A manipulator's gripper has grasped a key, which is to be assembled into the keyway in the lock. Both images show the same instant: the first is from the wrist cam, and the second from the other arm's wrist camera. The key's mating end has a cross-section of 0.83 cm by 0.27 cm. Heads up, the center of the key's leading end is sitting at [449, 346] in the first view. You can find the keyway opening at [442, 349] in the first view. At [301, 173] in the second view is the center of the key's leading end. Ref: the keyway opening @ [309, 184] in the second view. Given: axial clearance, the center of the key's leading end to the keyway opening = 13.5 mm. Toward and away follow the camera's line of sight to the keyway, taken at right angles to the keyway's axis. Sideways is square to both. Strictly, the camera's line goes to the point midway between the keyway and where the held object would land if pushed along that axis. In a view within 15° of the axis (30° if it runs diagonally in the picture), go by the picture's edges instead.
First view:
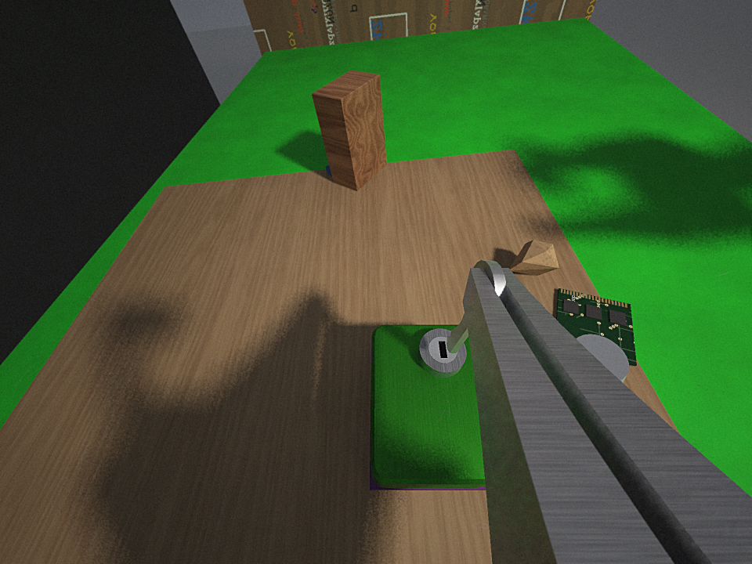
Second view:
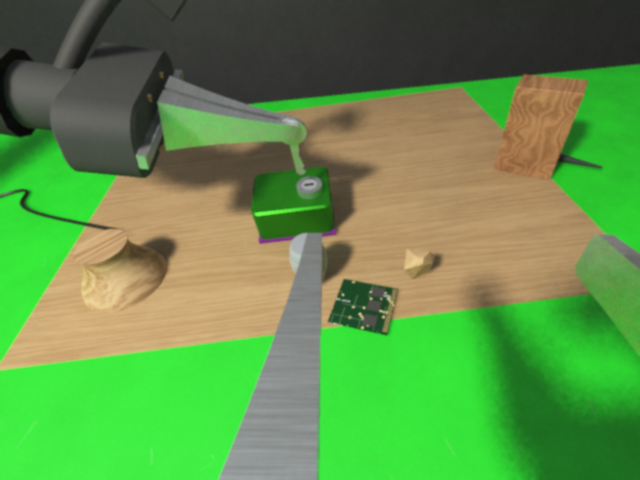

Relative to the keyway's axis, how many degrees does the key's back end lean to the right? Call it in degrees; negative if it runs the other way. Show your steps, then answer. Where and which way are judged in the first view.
Tip at [449, 346]
50 mm back along its center line: [490, 285]
If it were straight, that would be at [480, 281]
The difference has a component of 11.4 px to the right
At about 3.25 px/mm, that's 11.4 / 3.25 = 3.5 mm
Its back end leans asin(3.5 / 50) = 4° that way, so its tip points to the left
Final answer: 4
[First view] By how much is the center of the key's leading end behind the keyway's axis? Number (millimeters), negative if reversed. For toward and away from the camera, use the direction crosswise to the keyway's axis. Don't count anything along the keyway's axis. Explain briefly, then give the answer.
The first view: tip at [449, 346], keyway at [442, 349]
The second view: tip at [301, 173], keyway at [309, 184]
Let g be the gap along the axis, d the offset away from the first view's camera, and s the offset to the right in the first view
s ≈ 2.4 mm
In the first view it looks 2.4 mm out along the axis: 0.46 g + 0.89 d - 0.01 s = 2.4
In the second view it looks 10.6 mm out along the axis: 0.77 g - 0.35 d - 0.53 s = 10.6
Solving: g = 13.5 mm, d = -4.2 mm
Final answer: -4.2
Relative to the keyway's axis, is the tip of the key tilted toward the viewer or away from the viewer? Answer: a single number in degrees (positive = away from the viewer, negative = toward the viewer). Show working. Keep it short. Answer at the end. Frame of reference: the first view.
If it were straight, the key would be seen about 28° from end-on
It's seen about 28° from end-on
Its back end leans 28 - 28 = 0°
Final answer: 0
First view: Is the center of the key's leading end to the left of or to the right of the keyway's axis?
right
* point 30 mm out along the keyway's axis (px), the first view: [455, 319]
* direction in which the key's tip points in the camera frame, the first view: [-0.07, 0.57, 0.82]
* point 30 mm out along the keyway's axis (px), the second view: [304, 157]
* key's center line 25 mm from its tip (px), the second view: [296, 151]
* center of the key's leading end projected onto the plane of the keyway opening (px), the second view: [304, 185]
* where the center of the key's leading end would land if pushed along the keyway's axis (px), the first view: [444, 358]
